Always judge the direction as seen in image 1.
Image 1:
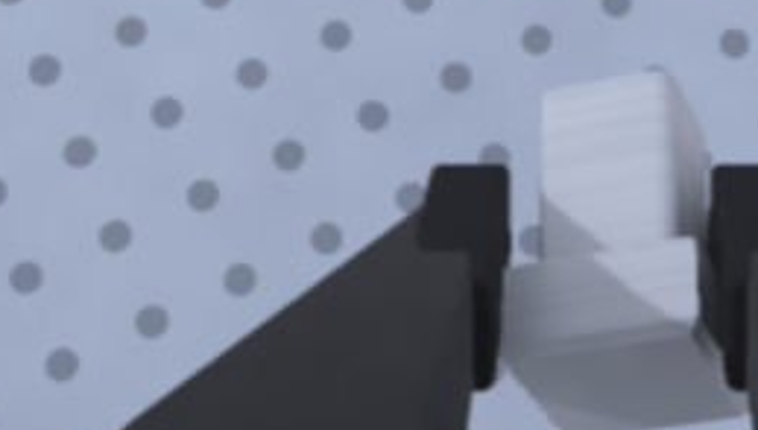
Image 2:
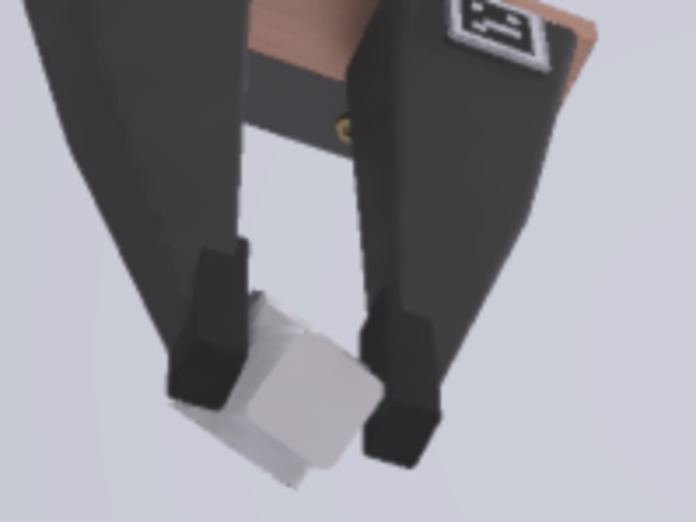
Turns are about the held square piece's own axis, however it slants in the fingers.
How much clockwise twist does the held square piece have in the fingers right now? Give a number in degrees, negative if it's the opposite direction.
-18.4
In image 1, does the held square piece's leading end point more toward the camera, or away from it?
Away
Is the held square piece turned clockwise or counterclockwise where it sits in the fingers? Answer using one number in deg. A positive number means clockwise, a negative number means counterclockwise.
-18.4
